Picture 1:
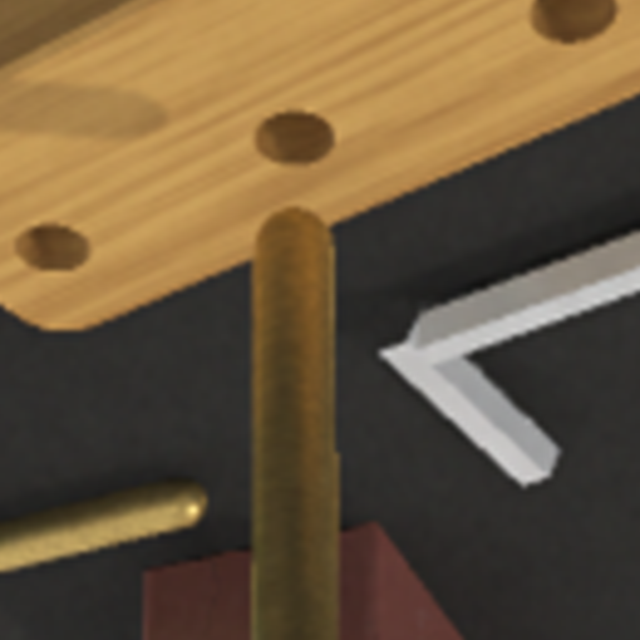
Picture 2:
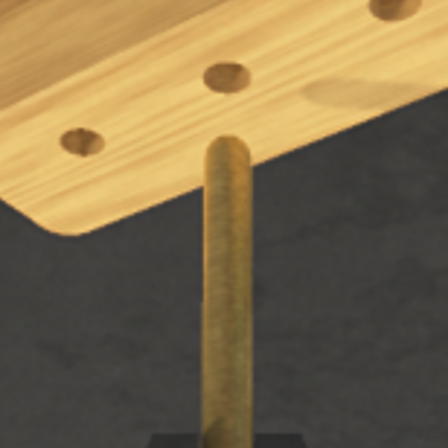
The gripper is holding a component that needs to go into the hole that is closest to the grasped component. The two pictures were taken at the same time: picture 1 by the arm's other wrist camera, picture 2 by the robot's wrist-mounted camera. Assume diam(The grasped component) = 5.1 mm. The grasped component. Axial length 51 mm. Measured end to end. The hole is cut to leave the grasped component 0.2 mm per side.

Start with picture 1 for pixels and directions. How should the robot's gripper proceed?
Move the component 1 mm farther from the camera. Then push it straight in.
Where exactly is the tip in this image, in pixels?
(293, 216)
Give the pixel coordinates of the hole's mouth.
(294, 138)
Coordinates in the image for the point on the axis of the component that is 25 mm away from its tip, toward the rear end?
(294, 554)
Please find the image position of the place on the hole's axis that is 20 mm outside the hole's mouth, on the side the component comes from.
(294, 395)
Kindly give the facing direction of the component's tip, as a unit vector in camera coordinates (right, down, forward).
[0.00, -0.92, 0.39]
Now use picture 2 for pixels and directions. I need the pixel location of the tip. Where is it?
(227, 139)
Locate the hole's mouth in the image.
(227, 78)
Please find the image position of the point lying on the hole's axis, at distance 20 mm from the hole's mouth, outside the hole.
(227, 234)
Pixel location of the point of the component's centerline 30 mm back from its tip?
(227, 388)
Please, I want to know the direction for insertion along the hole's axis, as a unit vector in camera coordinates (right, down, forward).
[0.00, -0.93, 0.36]
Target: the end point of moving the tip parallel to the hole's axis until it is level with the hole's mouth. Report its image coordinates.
(227, 85)
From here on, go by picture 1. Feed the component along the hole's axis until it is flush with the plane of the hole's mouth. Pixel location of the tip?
(293, 126)
